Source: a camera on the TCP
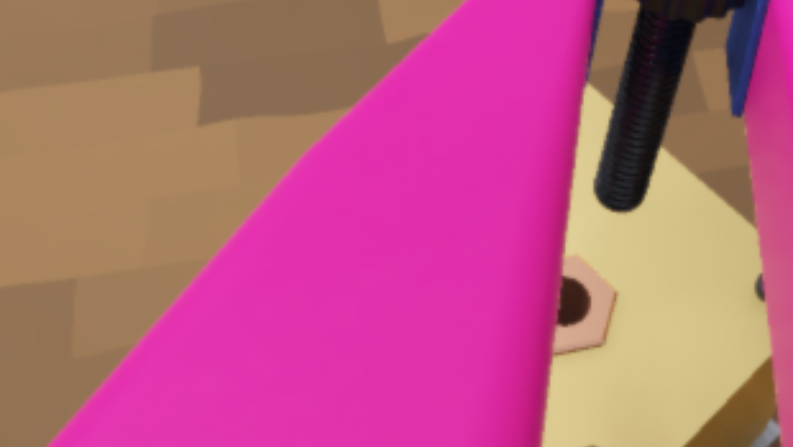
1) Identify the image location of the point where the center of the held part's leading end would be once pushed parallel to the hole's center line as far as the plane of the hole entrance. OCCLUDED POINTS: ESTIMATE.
(583, 319)

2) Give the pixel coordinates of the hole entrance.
(563, 300)

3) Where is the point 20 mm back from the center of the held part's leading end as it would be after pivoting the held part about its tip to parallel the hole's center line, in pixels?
(651, 74)

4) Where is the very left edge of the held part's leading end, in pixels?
(593, 184)

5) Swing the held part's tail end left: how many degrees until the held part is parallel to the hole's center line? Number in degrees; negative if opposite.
0

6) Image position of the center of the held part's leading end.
(619, 191)

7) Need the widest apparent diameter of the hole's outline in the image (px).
55

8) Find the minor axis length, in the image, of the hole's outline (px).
50

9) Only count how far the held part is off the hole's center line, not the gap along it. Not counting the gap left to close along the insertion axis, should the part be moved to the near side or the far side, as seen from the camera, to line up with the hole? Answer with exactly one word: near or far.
far

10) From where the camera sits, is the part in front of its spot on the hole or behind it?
in front

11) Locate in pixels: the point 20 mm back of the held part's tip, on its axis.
(651, 75)

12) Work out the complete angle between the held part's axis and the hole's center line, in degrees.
0
